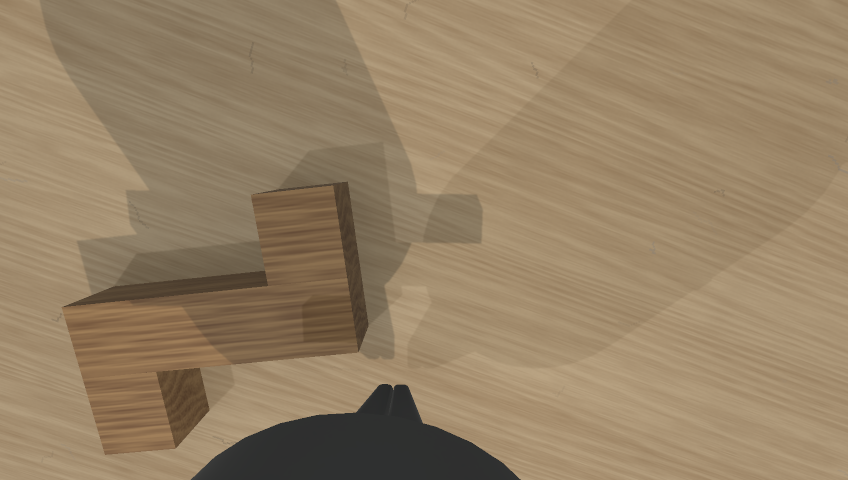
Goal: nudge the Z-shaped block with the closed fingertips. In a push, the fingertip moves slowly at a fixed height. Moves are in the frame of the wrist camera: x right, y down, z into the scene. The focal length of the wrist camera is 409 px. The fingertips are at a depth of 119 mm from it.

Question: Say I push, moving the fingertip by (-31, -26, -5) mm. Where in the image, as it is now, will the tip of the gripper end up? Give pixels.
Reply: (279, 310)

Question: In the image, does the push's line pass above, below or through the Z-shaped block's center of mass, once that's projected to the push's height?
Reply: Above it

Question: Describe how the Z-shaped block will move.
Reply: It slides, and turns counterclockwise by about 20° (seen from above).

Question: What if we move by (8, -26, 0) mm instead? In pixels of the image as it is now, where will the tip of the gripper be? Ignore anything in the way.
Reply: (421, 308)

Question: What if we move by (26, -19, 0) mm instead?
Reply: (483, 330)

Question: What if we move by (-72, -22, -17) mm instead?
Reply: (100, 334)
